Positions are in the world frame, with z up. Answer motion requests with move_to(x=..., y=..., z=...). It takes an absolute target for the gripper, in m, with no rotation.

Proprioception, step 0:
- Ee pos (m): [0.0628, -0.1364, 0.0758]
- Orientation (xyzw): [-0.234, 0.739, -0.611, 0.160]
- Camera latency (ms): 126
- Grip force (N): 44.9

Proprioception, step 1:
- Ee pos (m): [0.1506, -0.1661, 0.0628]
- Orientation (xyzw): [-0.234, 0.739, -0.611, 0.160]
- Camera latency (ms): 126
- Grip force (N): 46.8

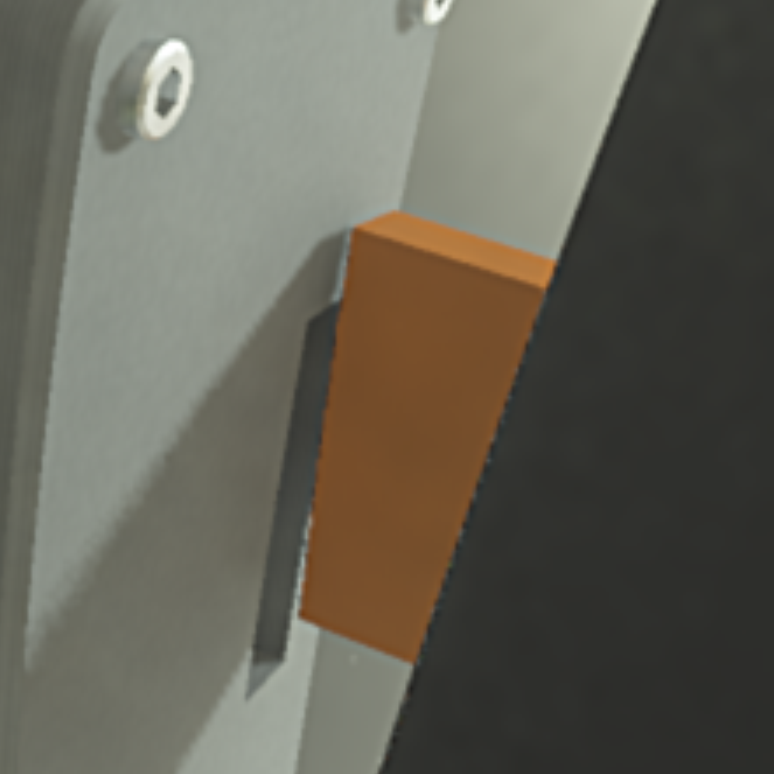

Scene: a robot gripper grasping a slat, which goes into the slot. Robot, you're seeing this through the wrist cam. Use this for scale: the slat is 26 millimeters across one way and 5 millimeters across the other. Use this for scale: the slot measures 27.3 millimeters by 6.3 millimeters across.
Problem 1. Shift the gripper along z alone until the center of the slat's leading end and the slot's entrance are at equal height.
move_to(x=0.1506, y=-0.1661, z=0.0608)
